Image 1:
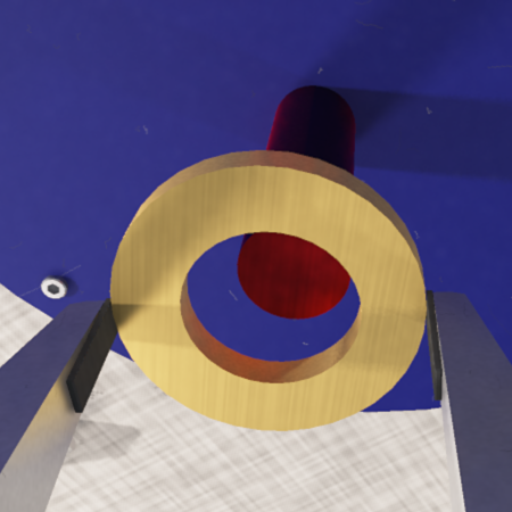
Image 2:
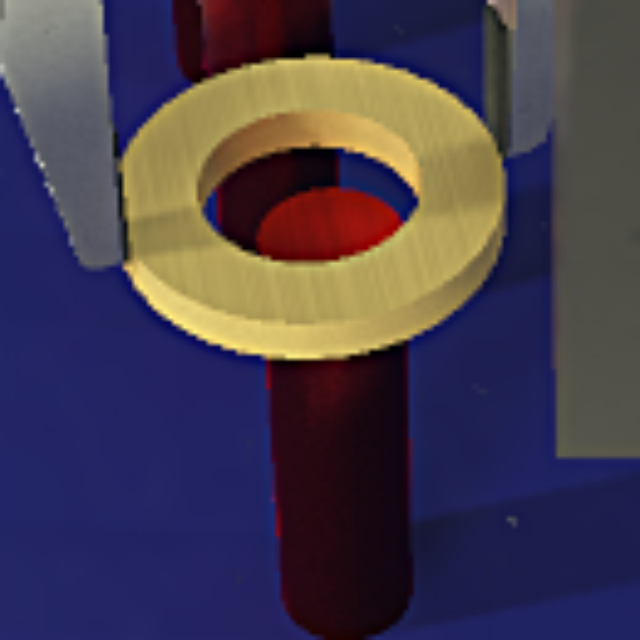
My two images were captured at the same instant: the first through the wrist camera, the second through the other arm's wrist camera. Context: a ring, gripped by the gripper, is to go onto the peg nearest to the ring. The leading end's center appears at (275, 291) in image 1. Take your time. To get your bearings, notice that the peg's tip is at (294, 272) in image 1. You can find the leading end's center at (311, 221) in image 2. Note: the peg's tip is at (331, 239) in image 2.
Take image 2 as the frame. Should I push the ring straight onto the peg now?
Yes. It's lined up and straight, so push it straight on.
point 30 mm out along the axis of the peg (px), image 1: (273, 417)
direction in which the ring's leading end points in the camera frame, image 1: [-0.08, -0.56, 0.83]
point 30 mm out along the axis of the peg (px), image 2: (321, 9)
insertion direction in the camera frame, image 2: [0.03, 0.74, 0.68]
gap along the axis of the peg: 3.8 mm
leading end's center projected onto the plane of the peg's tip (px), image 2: (312, 248)
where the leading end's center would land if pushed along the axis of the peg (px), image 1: (278, 276)
